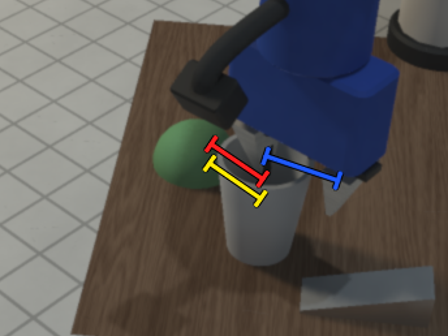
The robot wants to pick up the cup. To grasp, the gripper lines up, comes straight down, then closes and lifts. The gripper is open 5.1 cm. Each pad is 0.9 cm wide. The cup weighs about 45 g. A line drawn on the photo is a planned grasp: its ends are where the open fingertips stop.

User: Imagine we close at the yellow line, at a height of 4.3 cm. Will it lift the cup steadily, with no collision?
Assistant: Yes
